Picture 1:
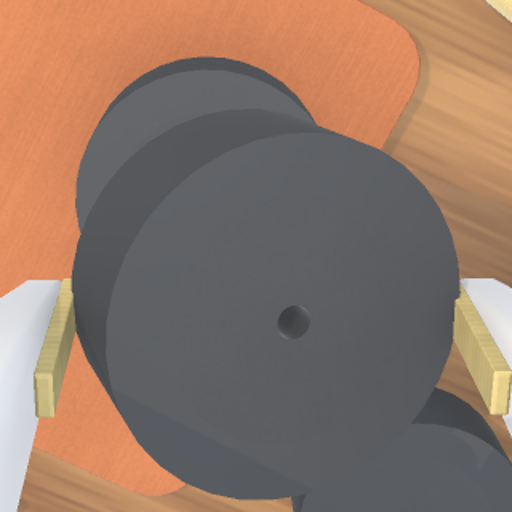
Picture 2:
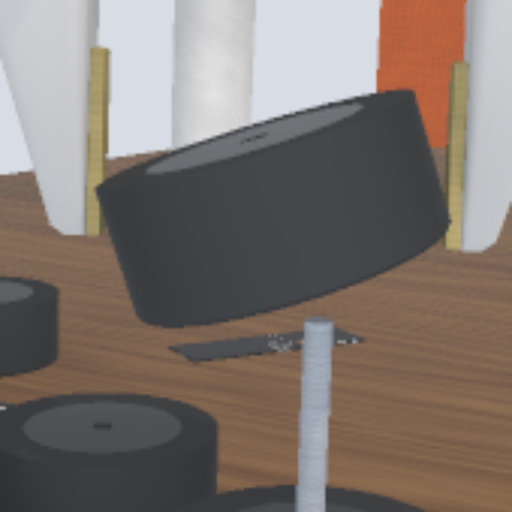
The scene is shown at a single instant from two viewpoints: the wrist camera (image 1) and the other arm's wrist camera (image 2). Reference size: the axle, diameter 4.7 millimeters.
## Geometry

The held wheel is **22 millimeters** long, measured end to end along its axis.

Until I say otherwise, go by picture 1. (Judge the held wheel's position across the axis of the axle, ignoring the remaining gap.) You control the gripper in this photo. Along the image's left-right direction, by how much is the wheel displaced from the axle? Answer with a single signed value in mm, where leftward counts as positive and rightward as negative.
-4 mm
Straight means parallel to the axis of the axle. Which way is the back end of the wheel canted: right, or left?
It's canted right.
